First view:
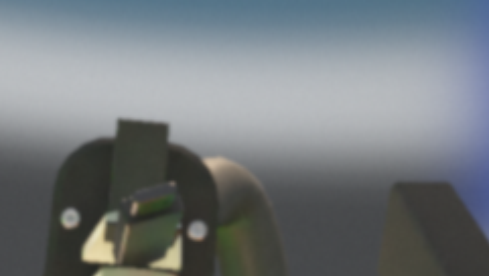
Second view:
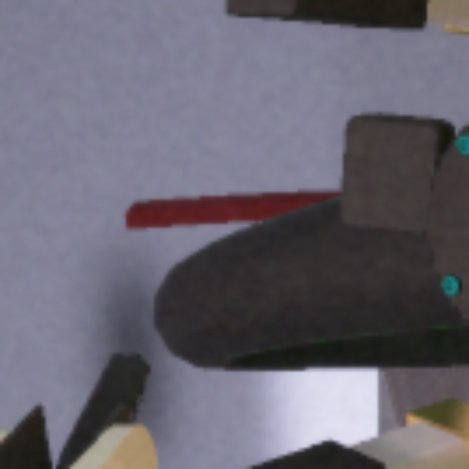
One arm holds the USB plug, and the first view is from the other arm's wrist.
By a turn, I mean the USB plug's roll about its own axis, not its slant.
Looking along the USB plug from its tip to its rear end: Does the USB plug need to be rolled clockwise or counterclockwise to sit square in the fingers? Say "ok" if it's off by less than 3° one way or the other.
clockwise
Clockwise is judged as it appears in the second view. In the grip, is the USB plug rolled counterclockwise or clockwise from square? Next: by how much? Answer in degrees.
clockwise, 22°
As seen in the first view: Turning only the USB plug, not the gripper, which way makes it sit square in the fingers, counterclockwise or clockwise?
clockwise
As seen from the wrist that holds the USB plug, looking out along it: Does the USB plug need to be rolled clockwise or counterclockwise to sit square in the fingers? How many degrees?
counterclockwise, 22°
